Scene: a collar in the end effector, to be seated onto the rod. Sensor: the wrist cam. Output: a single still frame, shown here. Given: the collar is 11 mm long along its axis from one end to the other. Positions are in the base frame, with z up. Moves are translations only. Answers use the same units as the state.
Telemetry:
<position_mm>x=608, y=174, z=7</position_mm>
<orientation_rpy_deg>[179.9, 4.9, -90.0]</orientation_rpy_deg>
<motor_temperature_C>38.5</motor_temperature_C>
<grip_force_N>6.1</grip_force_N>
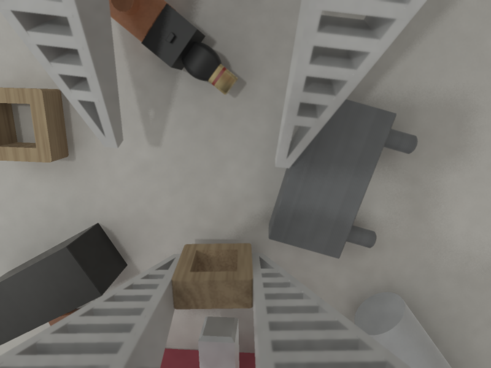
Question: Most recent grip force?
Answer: 6.1 N
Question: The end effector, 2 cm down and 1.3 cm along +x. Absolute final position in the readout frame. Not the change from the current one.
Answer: x=621, y=174, z=-13
